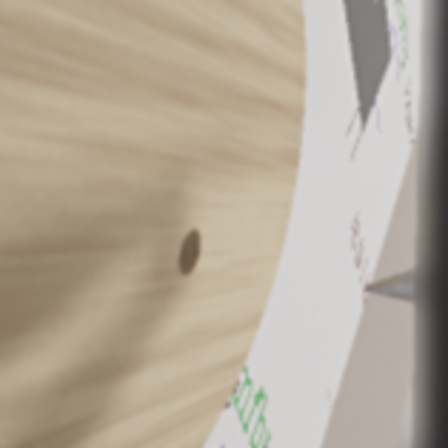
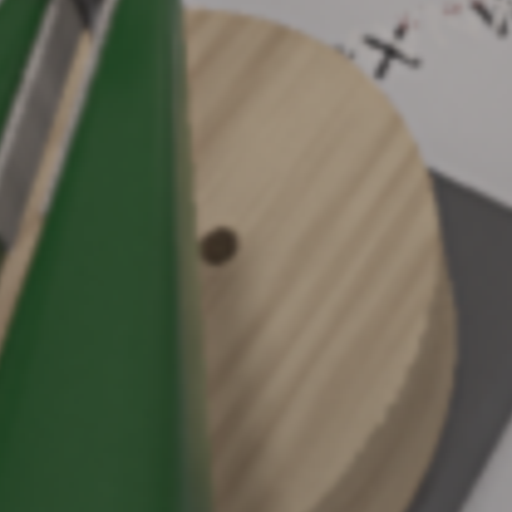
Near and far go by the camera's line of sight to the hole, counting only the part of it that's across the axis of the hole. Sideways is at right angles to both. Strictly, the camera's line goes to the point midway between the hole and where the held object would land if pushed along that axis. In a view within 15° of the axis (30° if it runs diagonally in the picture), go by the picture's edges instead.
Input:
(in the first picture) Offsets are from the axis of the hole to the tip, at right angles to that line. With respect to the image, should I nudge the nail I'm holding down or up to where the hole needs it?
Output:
up

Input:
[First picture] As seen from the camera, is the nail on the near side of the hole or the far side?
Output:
near

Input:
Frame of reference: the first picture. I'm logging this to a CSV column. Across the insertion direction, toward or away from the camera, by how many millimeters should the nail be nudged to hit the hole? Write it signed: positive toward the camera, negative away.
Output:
-3

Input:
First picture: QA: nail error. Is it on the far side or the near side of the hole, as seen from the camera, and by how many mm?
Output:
Near side, 3 mm

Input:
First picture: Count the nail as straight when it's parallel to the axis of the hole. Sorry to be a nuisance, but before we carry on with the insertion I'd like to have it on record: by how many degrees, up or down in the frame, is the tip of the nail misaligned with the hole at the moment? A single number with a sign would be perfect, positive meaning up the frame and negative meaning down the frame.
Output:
-8°

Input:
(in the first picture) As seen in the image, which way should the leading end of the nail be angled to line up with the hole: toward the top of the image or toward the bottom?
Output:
top
